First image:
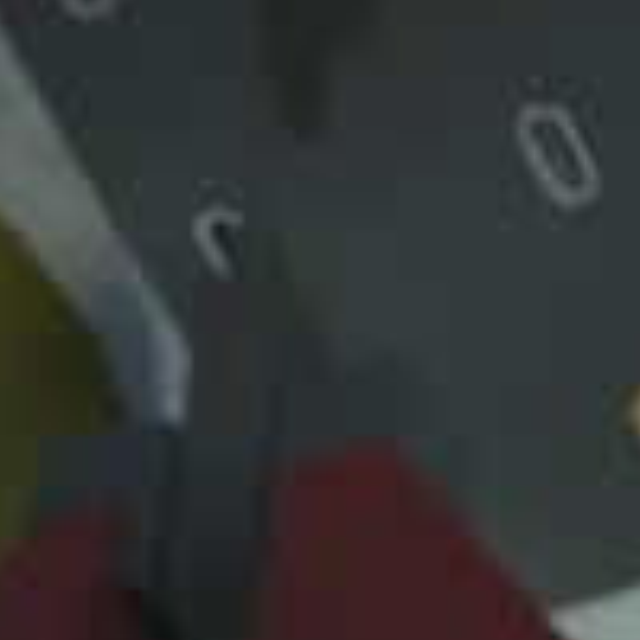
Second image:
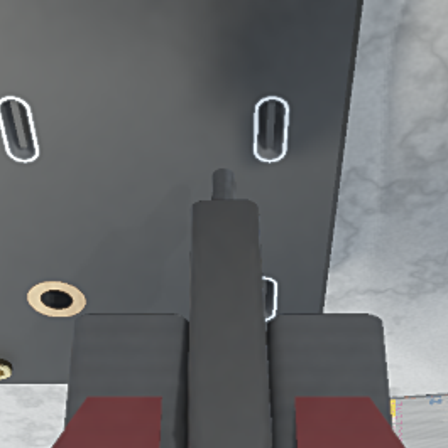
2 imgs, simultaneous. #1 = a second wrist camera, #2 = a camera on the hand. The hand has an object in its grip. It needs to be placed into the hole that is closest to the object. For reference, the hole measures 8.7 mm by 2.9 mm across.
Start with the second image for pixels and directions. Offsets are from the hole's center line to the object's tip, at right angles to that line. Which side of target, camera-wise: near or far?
Far.
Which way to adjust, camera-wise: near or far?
Near.
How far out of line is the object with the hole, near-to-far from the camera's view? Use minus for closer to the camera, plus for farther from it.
+3.5 mm
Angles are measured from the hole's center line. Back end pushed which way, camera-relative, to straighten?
Away from the camera.
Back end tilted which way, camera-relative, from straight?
Toward the camera.
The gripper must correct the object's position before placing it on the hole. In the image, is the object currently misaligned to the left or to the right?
To the left
